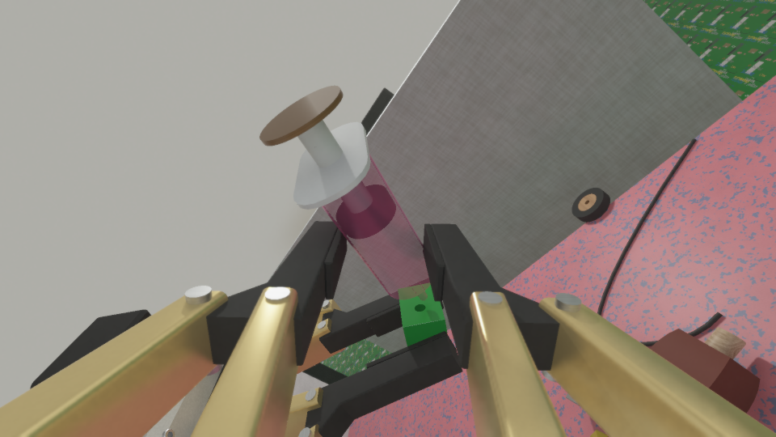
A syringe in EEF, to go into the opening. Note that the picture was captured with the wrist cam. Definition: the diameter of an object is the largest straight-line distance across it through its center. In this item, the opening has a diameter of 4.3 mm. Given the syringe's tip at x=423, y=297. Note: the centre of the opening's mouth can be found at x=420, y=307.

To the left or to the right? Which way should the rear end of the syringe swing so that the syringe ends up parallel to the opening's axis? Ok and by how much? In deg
Right, 16 degrees

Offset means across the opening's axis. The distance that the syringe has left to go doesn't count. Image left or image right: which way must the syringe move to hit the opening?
Image left

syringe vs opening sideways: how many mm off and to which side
2.3 mm, right

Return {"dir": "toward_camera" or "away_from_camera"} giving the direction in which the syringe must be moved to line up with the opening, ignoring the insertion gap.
{"dir": "toward_camera"}

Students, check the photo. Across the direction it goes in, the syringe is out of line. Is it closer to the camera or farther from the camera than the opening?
Farther

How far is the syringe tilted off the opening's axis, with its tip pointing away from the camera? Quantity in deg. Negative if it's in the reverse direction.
11

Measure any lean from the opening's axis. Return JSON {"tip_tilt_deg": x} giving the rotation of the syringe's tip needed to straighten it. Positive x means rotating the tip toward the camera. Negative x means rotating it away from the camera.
{"tip_tilt_deg": 11}

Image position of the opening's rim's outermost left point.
x=414, y=308

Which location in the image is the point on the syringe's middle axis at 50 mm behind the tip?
x=361, y=205

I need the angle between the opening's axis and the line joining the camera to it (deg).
49 degrees

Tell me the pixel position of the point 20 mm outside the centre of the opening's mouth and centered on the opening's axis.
x=411, y=265

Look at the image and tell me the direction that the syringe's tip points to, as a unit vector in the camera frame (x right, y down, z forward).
[0.44, 0.70, 0.57]

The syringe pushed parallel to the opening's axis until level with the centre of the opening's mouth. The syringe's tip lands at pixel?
x=424, y=302

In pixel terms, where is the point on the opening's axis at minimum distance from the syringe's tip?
x=419, y=303

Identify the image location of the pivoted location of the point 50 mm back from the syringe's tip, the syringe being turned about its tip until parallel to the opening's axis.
x=400, y=178

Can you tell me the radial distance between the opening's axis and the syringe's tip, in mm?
3.5 mm
